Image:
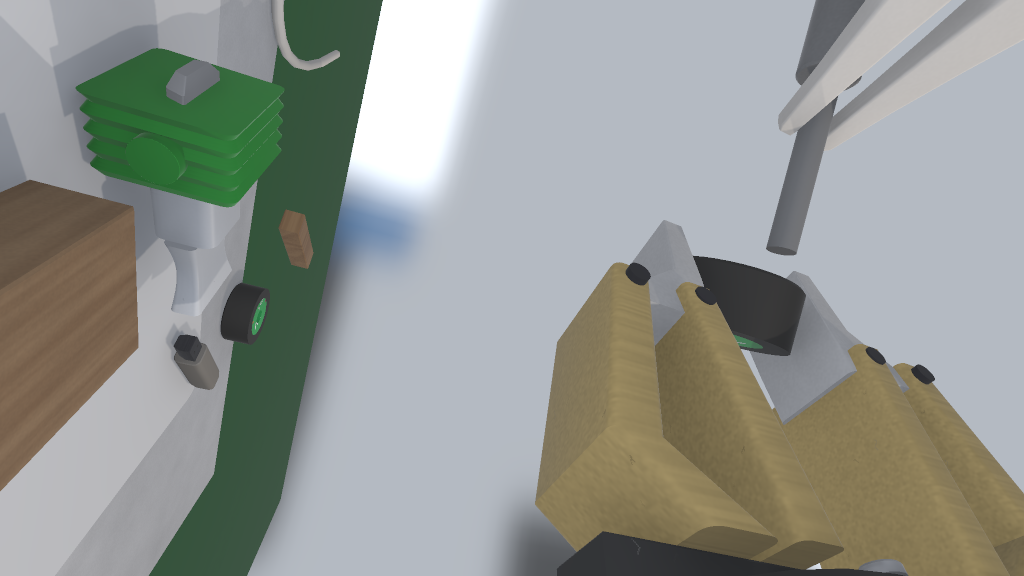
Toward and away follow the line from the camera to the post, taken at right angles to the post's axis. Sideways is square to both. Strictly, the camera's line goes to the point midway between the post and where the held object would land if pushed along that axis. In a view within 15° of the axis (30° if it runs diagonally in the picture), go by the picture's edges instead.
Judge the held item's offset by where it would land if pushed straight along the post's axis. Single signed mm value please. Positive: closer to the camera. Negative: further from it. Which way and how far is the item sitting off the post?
-2.0

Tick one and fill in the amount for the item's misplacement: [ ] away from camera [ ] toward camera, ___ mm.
Away from camera, 2.0 mm

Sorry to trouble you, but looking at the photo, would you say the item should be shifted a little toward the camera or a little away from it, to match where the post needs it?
toward

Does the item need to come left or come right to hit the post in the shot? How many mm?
Right, 9.6 mm

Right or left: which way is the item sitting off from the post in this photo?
left

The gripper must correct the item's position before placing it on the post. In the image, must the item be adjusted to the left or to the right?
To the right
